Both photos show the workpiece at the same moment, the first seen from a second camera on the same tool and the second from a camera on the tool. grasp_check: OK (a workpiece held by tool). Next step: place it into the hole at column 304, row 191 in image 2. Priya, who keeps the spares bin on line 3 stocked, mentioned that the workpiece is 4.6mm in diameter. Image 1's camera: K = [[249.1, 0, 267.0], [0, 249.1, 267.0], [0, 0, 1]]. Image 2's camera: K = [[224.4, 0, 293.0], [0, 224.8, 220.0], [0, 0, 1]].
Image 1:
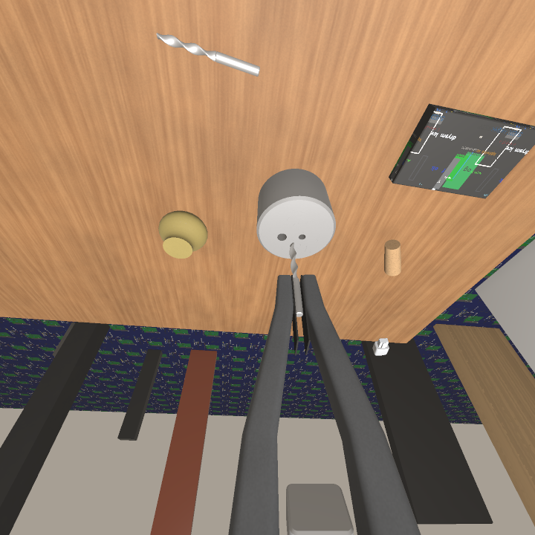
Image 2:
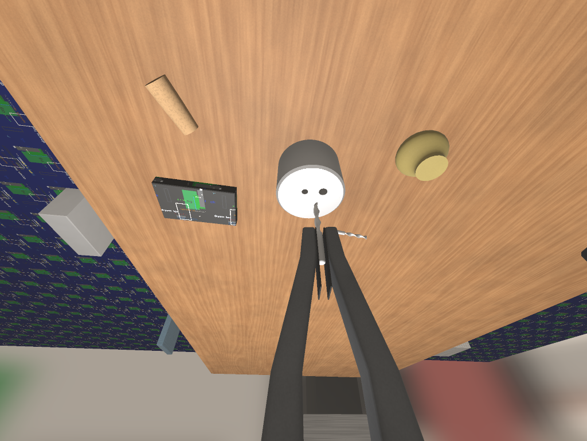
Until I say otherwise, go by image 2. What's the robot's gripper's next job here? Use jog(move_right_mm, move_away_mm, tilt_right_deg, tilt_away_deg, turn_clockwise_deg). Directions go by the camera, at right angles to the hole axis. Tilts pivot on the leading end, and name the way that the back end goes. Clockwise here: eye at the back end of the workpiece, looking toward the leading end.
jog(-7.7, -3.8, 0, 3, 0)
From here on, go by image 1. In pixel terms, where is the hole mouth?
[302, 237]
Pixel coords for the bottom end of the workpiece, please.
[292, 244]
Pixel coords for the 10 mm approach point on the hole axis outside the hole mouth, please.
[303, 246]
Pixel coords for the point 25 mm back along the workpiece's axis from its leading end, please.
[294, 273]
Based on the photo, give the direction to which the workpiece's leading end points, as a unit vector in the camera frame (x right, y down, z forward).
[0.00, -0.76, 0.65]
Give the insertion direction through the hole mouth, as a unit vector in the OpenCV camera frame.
[0.00, -0.73, 0.68]
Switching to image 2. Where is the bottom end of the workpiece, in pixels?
[315, 204]
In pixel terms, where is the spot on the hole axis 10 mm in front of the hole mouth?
[305, 200]
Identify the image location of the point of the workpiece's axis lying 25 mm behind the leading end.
[318, 228]
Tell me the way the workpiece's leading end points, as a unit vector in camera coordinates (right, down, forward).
[0.01, -0.70, 0.72]
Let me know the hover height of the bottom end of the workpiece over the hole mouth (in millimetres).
11.3
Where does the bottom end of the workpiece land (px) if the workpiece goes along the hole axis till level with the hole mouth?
[314, 194]
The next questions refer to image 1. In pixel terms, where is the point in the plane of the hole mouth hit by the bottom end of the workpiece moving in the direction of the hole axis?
[291, 234]
